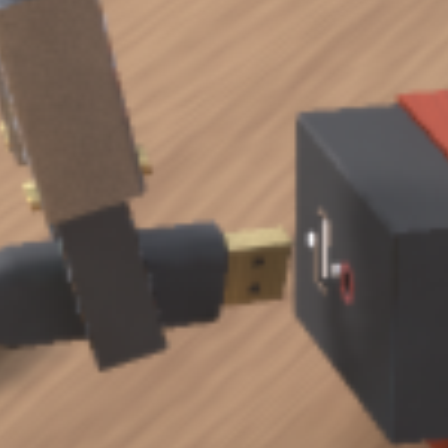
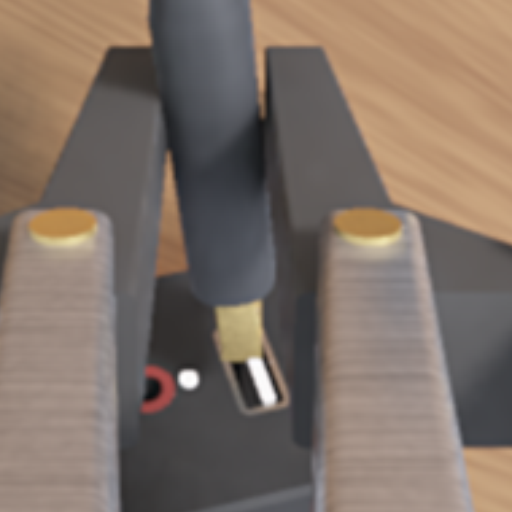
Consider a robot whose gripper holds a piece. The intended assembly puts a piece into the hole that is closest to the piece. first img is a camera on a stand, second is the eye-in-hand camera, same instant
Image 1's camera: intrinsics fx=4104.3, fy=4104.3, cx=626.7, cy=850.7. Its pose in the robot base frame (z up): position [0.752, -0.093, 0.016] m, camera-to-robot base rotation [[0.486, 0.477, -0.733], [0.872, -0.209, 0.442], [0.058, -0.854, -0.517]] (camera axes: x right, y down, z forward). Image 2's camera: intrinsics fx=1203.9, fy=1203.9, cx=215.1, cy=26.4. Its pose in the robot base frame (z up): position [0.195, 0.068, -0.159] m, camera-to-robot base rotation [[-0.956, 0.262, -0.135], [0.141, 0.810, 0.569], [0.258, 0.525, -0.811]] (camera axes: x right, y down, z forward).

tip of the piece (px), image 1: (283, 263)
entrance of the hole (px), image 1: (322, 251)
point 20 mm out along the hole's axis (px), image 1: (206, 262)
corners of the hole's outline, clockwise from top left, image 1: (318, 211), (327, 222), (326, 291), (317, 280)
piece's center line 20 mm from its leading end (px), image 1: (170, 277)
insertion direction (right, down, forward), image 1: [0.93, -0.14, 0.34]
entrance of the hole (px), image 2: (250, 366)
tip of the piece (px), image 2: (241, 321)
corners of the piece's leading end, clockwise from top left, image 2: (222, 284), (258, 281), (262, 360), (222, 363)
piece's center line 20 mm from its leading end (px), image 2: (225, 197)
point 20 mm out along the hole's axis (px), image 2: (252, 243)
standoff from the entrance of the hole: 7.0 mm
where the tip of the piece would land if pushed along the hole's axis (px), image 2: (241, 361)
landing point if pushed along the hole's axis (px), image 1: (324, 259)
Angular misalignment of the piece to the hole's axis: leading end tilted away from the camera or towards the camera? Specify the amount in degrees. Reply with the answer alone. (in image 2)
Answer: 3° away
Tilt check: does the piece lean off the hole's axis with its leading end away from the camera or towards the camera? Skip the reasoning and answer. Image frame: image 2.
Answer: away
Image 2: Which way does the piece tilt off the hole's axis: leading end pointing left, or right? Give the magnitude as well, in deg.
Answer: 5° right
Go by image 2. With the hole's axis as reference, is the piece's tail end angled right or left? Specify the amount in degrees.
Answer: 5° left
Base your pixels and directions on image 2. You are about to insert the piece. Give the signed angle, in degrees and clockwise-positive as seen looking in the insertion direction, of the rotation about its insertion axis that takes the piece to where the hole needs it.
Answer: -15°
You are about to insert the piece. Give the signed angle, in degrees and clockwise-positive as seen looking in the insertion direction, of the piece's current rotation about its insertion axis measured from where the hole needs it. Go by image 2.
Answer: +15°
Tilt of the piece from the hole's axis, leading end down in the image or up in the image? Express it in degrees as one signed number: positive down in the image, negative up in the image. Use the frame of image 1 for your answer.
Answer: -1
